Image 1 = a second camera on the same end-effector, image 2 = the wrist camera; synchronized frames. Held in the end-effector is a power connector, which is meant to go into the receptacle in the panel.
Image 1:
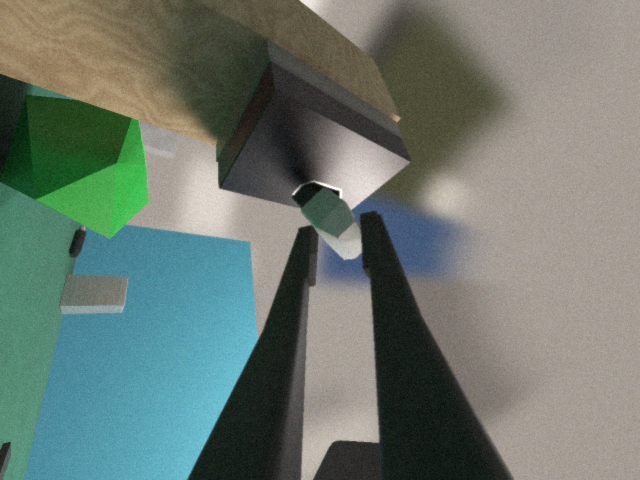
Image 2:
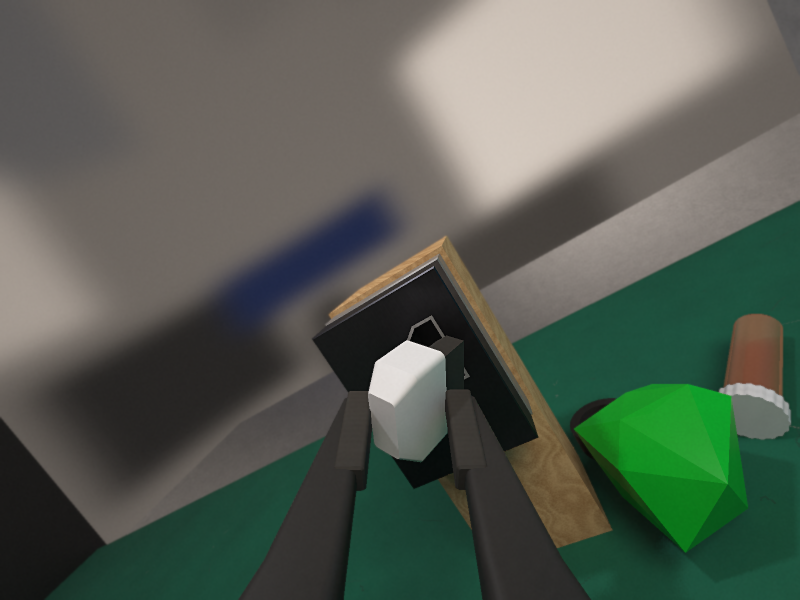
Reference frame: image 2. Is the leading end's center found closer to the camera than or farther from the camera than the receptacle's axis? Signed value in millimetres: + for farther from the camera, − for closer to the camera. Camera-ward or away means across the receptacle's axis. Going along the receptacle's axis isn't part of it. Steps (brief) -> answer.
Image 2: leading end at [450, 366], receptacle at [434, 354]
Image 1: leading end at [310, 203], receptacle at [320, 192]
Let g be the gap along the axis, d the offset away from image 2's camera, and s the offset to the right in image 2
s ≈ 5.2 mm
In image 2 it looks 2.4 mm out along the axis: 0.39 g + 0.92 d - 0.05 s = 2.4
In image 1 it looks 3.7 mm out along the axis: 0.81 g - 0.58 d + 0.08 s = 3.7
Solving: g = 4.7 mm, d = 0.9 mm
Answer: 0.9
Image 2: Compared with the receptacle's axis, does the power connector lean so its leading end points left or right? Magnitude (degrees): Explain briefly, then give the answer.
Leading end at [450, 366]
30 mm back along its center line: [385, 424]
If it were straight, that would be at [446, 421]
The difference has a component of 60.7 px left
At about 4.26 px/mm, that's 60.7 / 4.26 = 14.2 mm
Its tail end leans asin(14.2 / 30) = 28° that way, so its leading end points right
Answer: 28 degrees right
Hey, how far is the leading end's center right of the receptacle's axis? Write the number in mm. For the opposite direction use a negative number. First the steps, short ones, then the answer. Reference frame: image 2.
Leading end at [450, 366], receptacle at [434, 354]
Gap along the axis ≈ 4.7 mm
Pushed straight in, it lands at [451, 359]
Its miss has a component of 16.8 px right
Scale that way ≈ 3.2 px/mm
Offset = 16.8 / 3.2 = 5.2 mm
Answer: 5.2
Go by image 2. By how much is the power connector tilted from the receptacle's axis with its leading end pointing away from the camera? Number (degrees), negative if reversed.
-14
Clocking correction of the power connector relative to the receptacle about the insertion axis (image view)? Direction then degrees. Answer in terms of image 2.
CCW 32 deg
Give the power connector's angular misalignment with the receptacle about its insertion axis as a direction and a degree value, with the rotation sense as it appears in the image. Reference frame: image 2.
clockwise 32 deg
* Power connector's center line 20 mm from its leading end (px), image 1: [337, 226]
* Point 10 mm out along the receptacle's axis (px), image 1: [324, 211]
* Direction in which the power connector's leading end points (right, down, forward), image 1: [-0.55, -0.54, 0.64]
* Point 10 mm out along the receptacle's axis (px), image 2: [432, 368]
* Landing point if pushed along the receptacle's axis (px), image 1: [309, 195]
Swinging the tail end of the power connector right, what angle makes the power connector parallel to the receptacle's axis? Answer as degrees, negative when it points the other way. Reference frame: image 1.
-26
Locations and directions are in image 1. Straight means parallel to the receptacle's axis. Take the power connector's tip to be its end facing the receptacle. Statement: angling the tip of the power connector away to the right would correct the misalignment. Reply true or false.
true
